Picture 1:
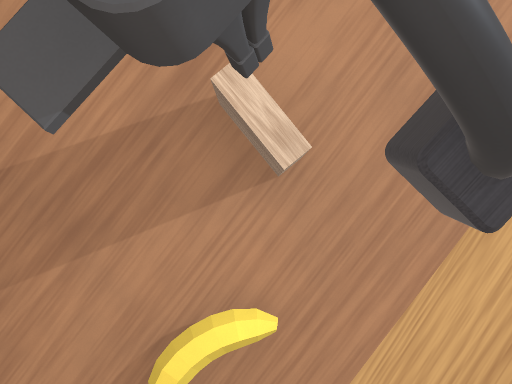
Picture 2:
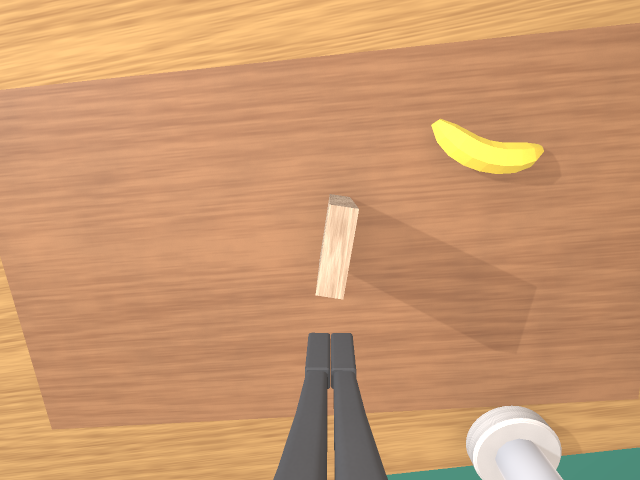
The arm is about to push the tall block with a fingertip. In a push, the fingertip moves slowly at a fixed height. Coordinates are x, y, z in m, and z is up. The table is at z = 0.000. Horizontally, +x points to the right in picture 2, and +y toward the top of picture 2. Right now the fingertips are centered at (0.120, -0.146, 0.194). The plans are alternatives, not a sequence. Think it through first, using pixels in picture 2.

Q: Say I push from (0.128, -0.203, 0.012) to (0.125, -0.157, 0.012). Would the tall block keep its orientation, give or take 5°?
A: Center of mass: (335, 238)
Path: (337, 298) to (335, 251)
The line of the push goes through the center of mass.
That leaves almost no lever to turn it.
Answer: Yes

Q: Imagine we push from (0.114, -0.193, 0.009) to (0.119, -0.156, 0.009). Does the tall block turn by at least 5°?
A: Center of mass: (335, 238)
Path: (323, 286) to (329, 250)
Looking along the push, its line passes 0.002 m left of the center of mass.
That leaves almost no lever to turn it.
Answer: No

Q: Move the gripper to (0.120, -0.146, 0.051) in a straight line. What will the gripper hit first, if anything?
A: Path of the gripper's tip: (330, 341) to (330, 250)
Height above the table: 0.194 m to 0.051 m
After 0.098 m, a finger hits the tall block at (332, 272).
Answer: The tall block

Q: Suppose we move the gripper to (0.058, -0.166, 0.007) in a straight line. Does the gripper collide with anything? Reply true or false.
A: Path of the gripper's tip: (330, 341) to (266, 258)
Height above the table: 0.194 m to 0.007 m
Nothing is in the way.
Answer: false

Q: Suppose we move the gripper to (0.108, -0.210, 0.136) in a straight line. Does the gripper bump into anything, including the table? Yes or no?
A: Path of the gripper's tip: (330, 341) to (309, 389)
Height above the table: 0.194 m to 0.136 m
Nothing is in the way.
Answer: No
